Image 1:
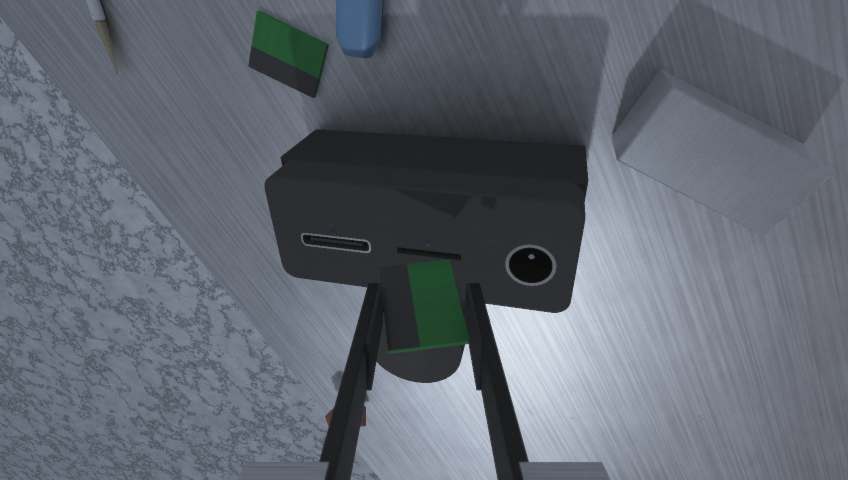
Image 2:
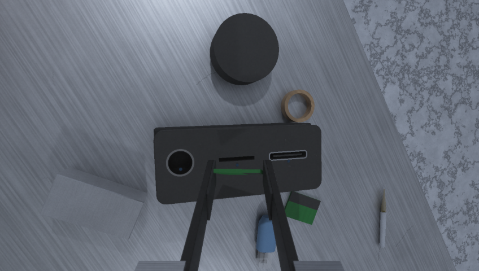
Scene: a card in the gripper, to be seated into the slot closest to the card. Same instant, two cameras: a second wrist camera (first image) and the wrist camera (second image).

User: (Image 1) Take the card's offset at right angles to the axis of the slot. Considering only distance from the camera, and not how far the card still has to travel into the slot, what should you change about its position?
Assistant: Move it farther from the camera
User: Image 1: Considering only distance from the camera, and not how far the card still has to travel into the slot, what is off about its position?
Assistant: It is too close to the camera
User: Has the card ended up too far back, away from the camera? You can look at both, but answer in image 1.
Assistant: No
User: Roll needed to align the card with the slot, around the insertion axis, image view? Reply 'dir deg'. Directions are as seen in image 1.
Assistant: ccw 3
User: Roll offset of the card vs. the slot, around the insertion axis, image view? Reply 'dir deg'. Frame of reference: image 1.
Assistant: cw 3
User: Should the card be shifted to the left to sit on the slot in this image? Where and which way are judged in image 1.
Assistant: No
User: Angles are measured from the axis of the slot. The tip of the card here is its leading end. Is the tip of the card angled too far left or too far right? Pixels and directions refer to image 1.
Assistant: Too far left
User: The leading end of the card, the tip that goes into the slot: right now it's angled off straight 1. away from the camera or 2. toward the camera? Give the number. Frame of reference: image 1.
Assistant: 2
